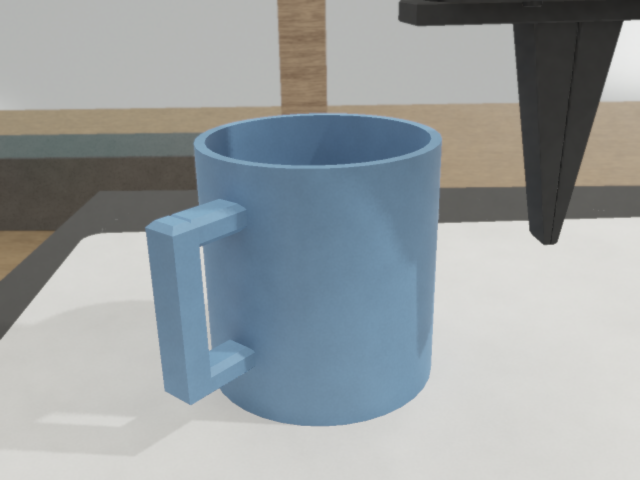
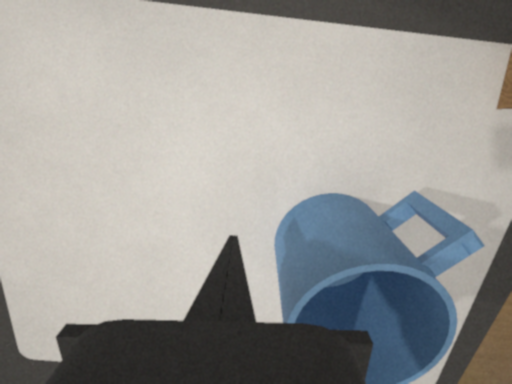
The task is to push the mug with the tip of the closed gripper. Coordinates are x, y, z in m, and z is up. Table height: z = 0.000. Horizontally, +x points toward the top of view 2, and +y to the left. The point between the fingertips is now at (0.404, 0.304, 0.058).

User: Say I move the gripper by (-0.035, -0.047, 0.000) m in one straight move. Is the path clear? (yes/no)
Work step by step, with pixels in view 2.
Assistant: Path of the gripper's tip: (233, 243) to (315, 295)
Height above the table: 0.058 m to 0.058 m
After 0.028 m, a finger hits the mug at (290, 318).
Answer: no
